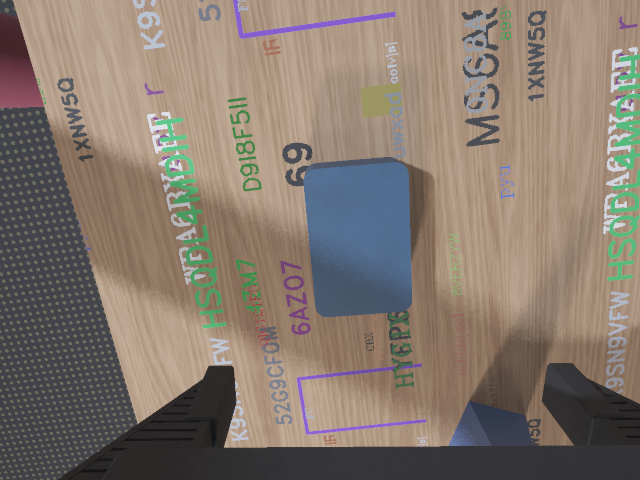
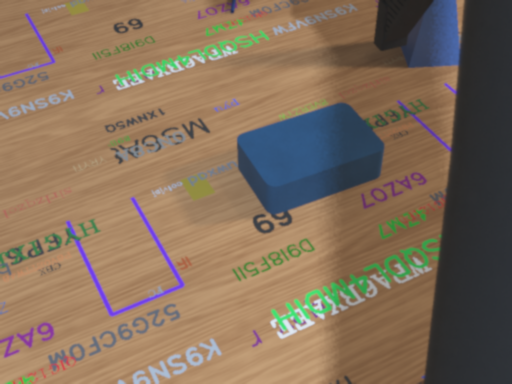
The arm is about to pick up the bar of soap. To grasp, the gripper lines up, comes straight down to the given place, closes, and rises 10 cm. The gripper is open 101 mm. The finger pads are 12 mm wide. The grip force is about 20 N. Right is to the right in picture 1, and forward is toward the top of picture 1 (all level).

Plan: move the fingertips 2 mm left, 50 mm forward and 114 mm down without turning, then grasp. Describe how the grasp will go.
It's held firmly, and lifts cleanly.

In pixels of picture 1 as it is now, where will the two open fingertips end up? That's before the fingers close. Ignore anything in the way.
(266, 178) and (453, 176)

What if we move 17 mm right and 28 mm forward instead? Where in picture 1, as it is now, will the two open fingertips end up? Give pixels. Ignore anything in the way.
(285, 306) and (611, 303)

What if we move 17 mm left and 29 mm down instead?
(206, 340) and (465, 338)

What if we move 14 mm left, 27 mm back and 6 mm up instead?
(193, 464) and (497, 463)

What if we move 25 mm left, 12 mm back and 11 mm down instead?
(172, 395) and (454, 393)

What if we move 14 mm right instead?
(277, 384) and (586, 382)
